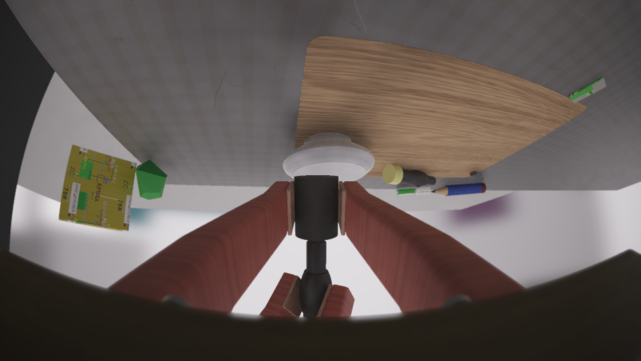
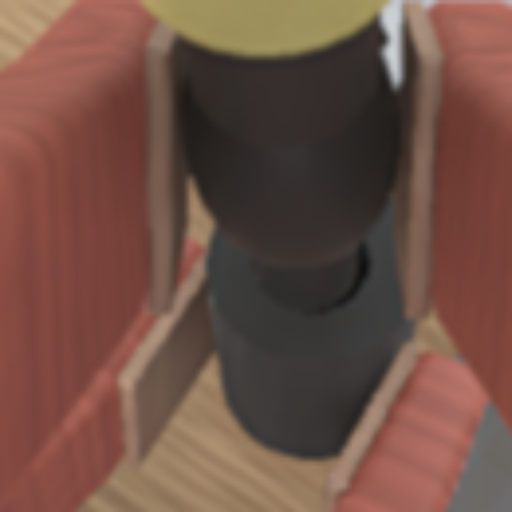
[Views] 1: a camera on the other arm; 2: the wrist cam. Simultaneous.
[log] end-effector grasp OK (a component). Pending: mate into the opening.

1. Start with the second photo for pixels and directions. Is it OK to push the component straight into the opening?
Not yet. Swing the component's rear end 2° to the right and 6° away from the viewer, pivoting on its tip. Move the component 1 mm to the right and 2 mm away from the viewer. Then slide it straight in.
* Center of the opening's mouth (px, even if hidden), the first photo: (316, 234)
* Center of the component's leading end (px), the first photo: (316, 241)
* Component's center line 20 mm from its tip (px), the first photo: (316, 275)
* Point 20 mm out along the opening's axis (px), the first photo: (316, 267)
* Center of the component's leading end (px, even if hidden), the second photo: (306, 263)
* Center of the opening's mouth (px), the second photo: (314, 261)
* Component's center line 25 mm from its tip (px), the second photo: (296, 167)
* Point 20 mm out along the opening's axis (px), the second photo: (315, 171)
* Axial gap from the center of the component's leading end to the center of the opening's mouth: 3 mm
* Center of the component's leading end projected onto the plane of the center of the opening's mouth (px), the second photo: (306, 277)
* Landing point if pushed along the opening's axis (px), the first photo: (316, 235)
